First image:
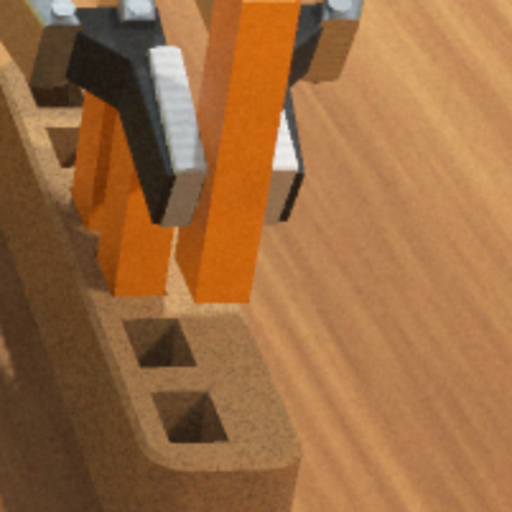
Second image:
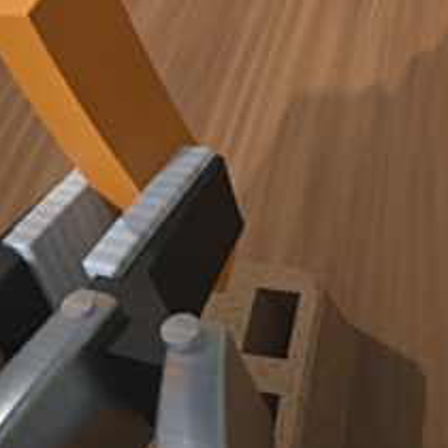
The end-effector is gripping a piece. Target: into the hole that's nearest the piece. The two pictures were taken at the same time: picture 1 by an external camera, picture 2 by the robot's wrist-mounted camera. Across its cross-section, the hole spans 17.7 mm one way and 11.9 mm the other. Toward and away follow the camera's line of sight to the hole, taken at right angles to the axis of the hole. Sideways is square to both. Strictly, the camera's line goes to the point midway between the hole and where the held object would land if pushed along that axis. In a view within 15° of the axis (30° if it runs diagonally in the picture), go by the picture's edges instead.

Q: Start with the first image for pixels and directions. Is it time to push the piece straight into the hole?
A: Yes. It's lined up and straight, so push it straight in.
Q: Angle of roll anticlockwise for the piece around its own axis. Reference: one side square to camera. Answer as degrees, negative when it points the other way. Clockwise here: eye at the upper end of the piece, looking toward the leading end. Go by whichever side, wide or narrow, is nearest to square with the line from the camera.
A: 18.7
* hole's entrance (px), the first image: (189, 416)
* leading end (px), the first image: (211, 280)
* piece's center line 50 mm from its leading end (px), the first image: (248, 55)
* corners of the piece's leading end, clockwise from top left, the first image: (174, 258), (227, 257), (249, 303), (194, 304)
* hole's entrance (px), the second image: (271, 322)
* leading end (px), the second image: (212, 254)
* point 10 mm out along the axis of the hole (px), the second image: (254, 304)
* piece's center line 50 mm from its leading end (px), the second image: (83, 66)
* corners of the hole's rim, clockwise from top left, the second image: (256, 287), (301, 292), (287, 360), (240, 352)
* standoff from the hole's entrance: 32 mm
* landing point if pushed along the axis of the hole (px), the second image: (271, 322)
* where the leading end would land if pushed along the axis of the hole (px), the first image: (189, 416)
